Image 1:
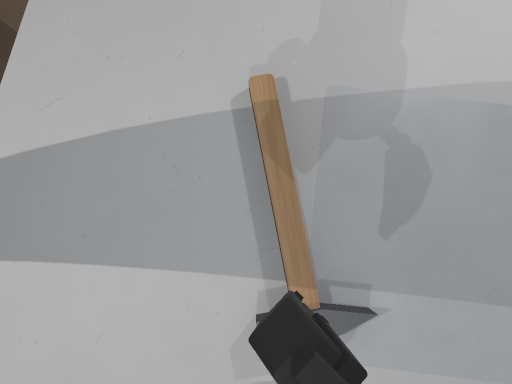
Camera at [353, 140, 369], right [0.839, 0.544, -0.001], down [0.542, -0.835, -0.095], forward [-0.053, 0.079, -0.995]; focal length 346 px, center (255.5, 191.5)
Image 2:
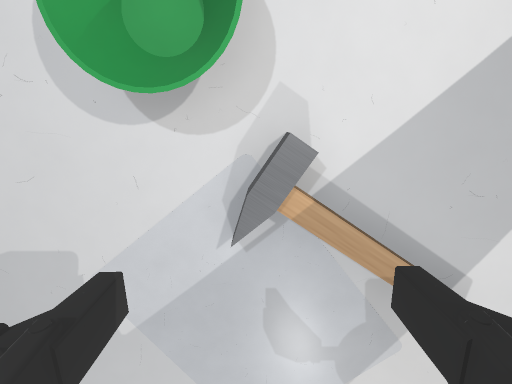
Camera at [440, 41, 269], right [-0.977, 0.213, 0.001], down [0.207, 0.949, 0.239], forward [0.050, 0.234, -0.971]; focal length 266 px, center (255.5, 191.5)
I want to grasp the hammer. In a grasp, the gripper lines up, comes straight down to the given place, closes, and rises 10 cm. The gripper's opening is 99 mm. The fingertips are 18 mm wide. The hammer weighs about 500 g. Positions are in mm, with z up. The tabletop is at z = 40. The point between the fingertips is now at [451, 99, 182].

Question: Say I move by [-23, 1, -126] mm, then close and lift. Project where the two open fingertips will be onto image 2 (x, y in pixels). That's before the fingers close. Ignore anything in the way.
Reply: [224, 196] and [344, 193]

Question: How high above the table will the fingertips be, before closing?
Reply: 17 mm

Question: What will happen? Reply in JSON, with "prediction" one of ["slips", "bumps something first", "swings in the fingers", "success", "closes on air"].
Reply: {"prediction": "success"}
